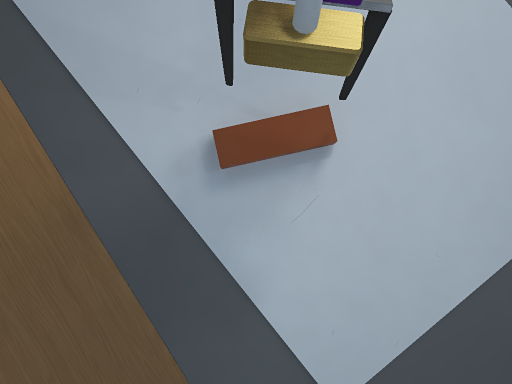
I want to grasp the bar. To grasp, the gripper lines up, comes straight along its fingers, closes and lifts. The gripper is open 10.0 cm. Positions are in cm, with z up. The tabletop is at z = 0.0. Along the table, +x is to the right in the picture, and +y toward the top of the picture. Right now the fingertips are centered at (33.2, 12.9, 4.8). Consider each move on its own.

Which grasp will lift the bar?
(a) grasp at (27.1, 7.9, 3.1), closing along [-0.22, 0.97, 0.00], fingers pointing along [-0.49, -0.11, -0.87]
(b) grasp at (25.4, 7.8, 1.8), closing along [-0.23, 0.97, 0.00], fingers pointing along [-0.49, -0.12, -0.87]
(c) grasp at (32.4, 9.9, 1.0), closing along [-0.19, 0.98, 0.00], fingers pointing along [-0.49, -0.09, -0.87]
(c)

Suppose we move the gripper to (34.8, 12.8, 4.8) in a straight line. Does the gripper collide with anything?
No.

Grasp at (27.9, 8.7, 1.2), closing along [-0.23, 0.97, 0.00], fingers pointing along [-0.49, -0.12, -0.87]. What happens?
It's held firmly, and lifts cleanly.

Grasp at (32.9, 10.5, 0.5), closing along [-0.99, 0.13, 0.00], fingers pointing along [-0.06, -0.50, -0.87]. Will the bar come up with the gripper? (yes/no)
no

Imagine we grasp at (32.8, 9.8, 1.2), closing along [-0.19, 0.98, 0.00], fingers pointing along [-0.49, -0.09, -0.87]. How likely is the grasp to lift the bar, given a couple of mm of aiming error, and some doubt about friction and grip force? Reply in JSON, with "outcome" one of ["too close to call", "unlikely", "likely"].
{"outcome": "likely"}

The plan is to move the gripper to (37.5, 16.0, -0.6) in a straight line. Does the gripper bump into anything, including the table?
Yes

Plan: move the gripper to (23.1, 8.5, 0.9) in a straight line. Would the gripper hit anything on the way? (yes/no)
yes

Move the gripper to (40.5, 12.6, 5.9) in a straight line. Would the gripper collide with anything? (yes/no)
no

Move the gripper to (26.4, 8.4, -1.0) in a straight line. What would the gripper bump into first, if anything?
The bar

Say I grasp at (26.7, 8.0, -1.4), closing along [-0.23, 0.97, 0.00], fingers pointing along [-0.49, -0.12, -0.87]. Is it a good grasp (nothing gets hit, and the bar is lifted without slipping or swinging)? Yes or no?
No
